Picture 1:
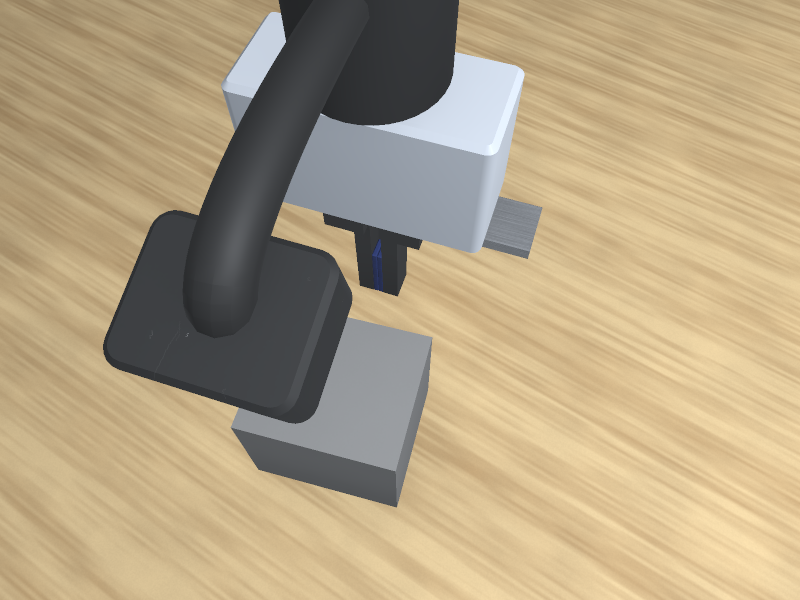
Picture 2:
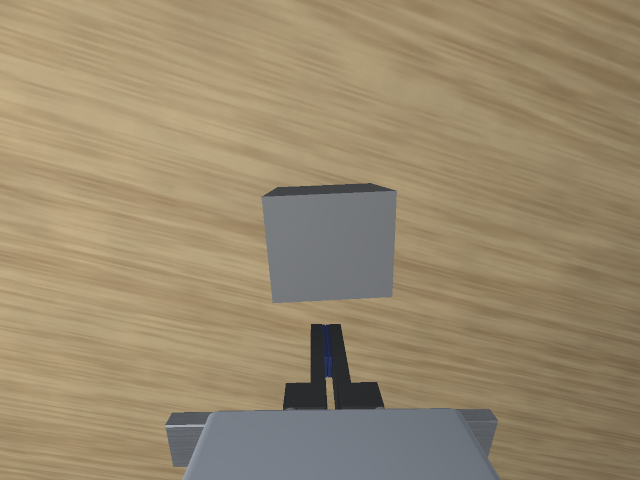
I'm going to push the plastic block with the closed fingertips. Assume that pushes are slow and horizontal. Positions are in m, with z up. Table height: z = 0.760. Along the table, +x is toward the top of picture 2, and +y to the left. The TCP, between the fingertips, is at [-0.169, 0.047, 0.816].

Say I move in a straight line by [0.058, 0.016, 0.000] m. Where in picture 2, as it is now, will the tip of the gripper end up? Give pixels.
[299, 249]

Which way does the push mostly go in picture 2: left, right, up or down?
up

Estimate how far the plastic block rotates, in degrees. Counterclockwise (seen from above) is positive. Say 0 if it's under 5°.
-22

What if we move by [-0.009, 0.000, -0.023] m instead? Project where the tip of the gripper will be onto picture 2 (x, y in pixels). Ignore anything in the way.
[323, 323]

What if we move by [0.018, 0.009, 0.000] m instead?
[311, 309]

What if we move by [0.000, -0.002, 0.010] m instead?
[329, 342]
